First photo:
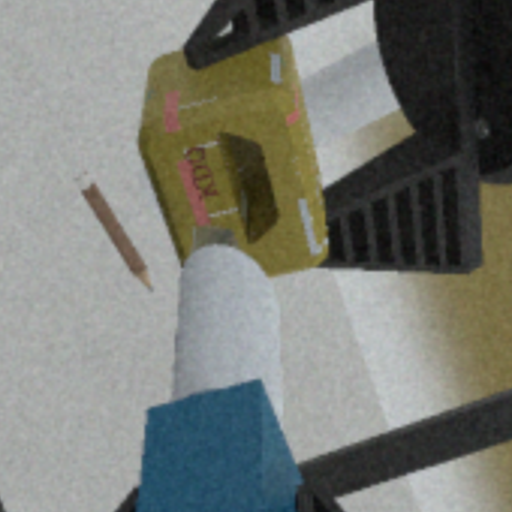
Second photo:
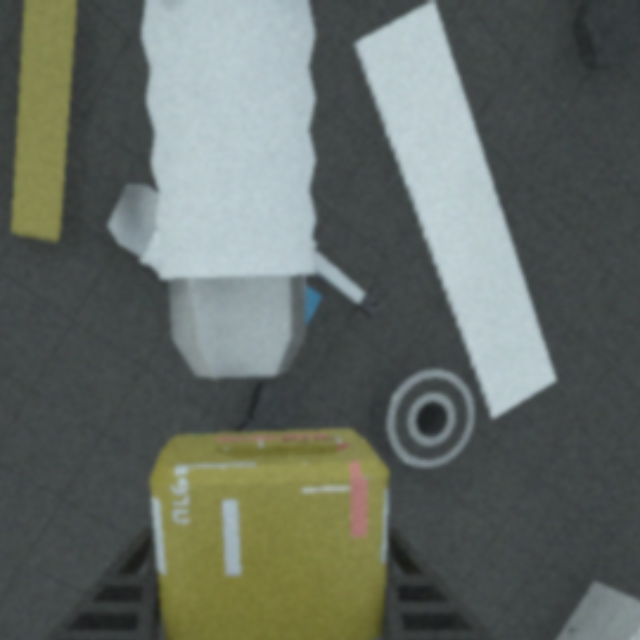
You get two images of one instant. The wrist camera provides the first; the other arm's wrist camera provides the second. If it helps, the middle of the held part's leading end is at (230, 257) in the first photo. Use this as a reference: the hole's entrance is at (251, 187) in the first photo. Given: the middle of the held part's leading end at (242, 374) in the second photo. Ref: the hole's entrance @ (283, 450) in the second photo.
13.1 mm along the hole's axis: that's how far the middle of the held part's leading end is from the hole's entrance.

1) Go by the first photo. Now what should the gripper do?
Roll the held part 4° clockwise, as seen from its tail end. Shift the held part 4.3 mm right and 8.5 mm towards the camera. Then slide it straight in.
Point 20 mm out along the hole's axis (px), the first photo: (252, 238)
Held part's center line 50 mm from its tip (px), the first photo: (228, 416)
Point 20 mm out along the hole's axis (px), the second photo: (281, 337)
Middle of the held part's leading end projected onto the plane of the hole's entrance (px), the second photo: (244, 444)
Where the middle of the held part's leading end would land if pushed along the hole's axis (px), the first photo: (231, 224)
